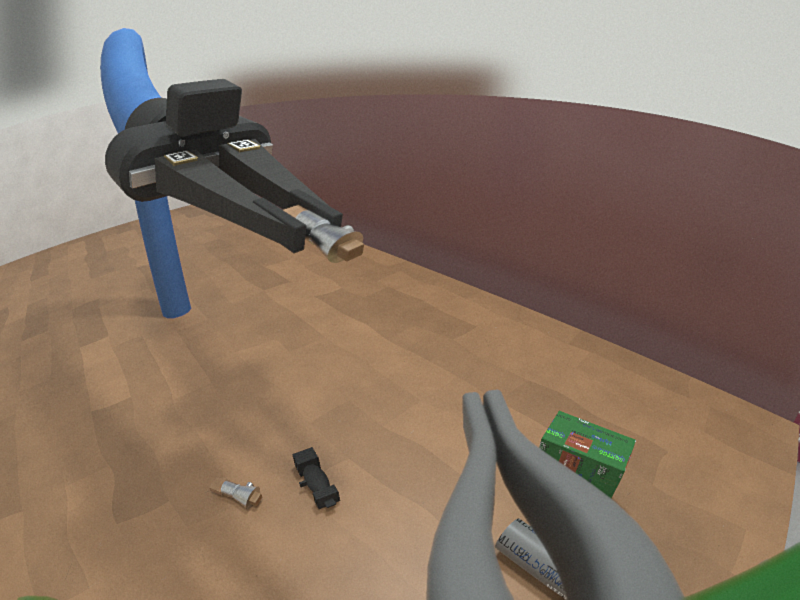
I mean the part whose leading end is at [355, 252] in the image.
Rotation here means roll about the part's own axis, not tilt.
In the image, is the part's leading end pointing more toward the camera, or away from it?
Toward
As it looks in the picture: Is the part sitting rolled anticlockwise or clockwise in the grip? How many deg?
0°
